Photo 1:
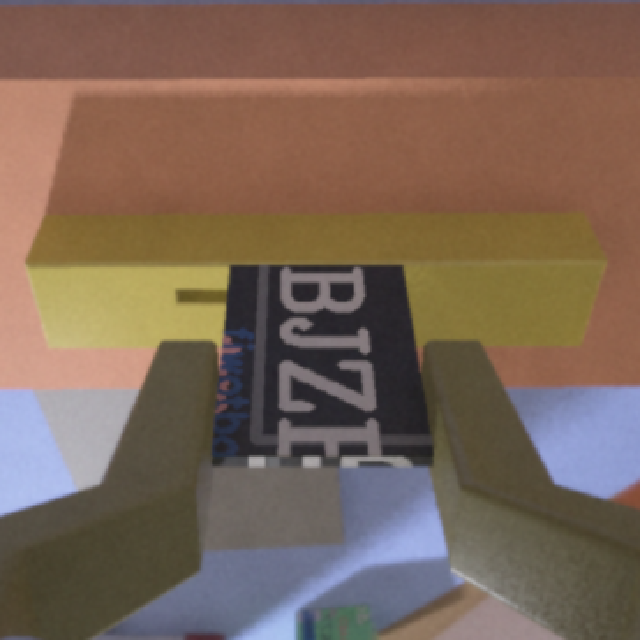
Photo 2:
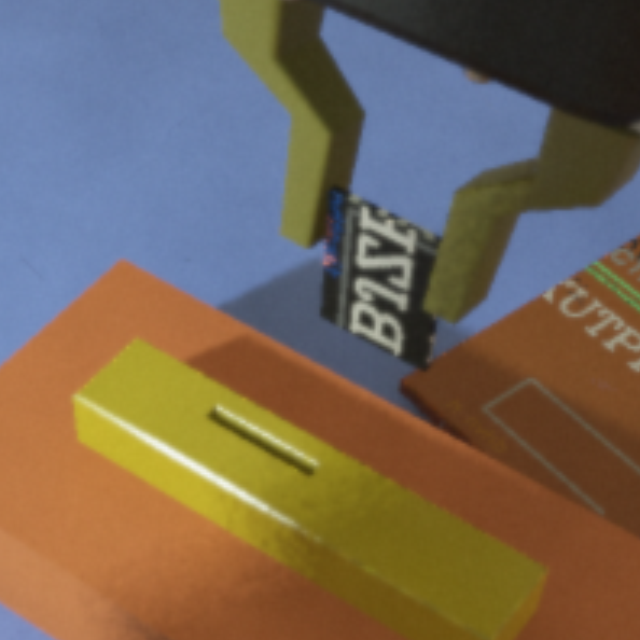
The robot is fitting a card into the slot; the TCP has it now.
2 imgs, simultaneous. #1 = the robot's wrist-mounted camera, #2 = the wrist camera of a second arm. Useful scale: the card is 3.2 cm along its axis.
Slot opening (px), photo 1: [249, 296]
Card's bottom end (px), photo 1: [316, 269]
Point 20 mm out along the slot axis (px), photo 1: [243, 385]
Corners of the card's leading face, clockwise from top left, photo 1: [229, 263], [403, 263], [401, 275], [230, 275]
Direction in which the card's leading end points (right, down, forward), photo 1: [0.00, -0.62, 0.79]
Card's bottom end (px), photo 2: [374, 341]
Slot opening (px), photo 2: [262, 440]
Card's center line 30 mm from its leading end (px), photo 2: [387, 223]
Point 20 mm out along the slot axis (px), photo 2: [264, 371]
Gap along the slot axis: 17.2 mm
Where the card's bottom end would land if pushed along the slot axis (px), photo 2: [367, 401]
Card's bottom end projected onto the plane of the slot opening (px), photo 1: [314, 197]
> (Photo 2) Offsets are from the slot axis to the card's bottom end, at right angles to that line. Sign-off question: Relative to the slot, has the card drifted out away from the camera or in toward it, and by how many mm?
Out away from the camera, 12.1 mm
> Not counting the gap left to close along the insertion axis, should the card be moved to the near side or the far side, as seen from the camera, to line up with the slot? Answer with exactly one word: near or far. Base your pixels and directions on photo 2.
near
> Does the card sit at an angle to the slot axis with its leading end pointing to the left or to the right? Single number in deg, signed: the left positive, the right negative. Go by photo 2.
0.0
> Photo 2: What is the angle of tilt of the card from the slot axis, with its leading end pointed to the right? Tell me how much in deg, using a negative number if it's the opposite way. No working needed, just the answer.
0.0
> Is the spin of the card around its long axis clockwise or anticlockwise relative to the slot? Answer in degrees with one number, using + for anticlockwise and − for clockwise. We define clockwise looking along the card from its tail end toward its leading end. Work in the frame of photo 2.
-0.3
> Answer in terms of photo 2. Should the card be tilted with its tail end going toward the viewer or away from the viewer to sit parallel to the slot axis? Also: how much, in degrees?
0.0°
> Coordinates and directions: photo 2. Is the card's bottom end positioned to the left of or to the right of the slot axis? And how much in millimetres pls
Right, 20.3 mm
